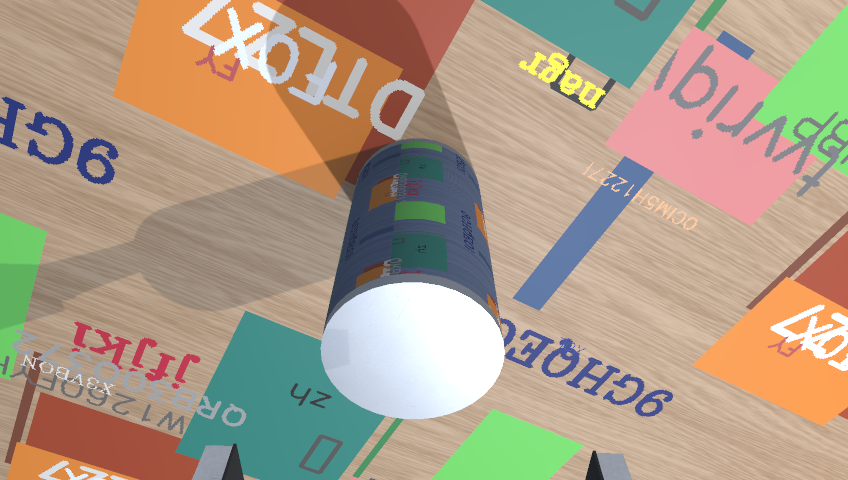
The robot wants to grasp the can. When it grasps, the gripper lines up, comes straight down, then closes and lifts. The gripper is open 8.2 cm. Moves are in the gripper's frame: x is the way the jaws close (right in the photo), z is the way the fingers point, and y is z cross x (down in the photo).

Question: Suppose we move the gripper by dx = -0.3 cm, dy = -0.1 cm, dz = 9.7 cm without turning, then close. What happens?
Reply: It slips out as the fingers close.

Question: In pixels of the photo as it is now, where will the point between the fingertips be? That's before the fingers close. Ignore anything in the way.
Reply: (411, 243)

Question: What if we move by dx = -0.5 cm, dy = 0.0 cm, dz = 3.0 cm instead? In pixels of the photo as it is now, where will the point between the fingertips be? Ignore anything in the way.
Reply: (399, 375)

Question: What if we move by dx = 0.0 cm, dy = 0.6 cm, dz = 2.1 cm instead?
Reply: (416, 417)
